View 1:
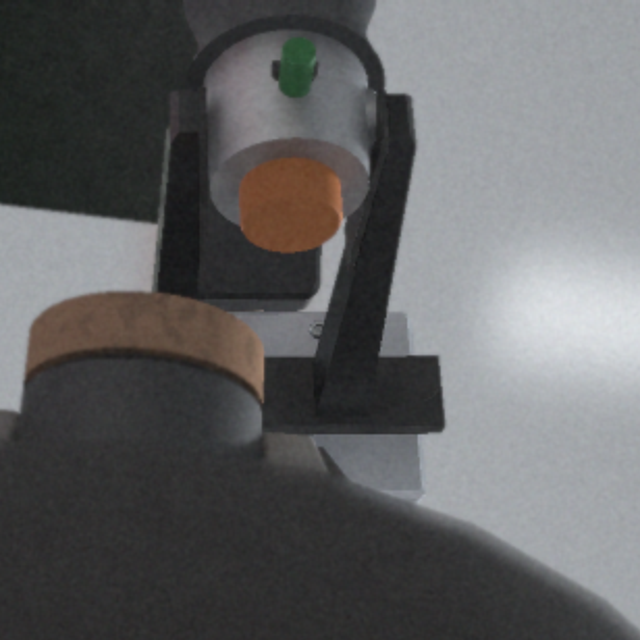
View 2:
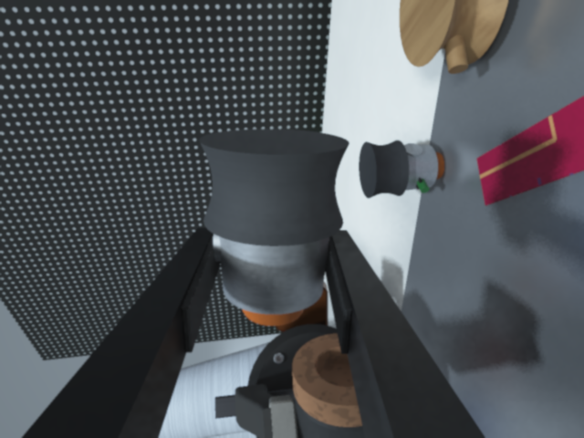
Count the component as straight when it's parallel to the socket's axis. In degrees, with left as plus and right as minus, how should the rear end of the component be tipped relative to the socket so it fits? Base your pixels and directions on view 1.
-4°

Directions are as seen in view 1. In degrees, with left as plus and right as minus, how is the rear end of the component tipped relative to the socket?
+4°

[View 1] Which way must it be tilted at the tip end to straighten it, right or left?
left

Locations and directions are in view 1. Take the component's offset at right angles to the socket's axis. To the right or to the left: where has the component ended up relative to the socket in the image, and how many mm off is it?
To the right, 19.1 mm

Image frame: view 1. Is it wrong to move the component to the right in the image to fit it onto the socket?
Yes

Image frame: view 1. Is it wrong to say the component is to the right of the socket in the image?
No

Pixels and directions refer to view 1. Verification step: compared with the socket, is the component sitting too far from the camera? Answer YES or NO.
YES

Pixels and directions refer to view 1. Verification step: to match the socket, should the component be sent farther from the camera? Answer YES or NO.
NO
